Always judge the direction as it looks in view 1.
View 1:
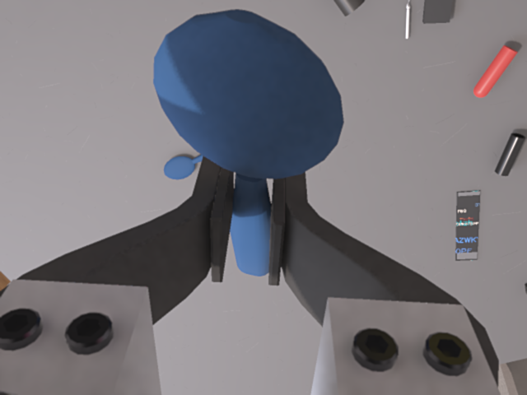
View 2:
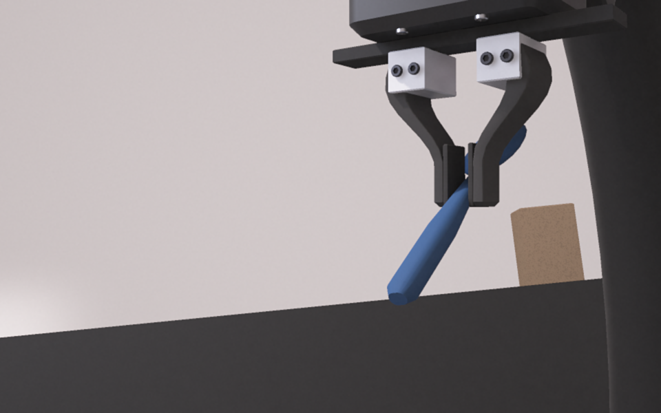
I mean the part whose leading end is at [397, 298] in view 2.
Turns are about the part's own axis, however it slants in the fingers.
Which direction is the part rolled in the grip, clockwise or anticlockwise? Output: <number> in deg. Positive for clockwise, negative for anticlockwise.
10
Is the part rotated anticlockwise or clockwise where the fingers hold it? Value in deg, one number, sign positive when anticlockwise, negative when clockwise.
-10
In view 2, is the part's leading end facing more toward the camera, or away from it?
Toward
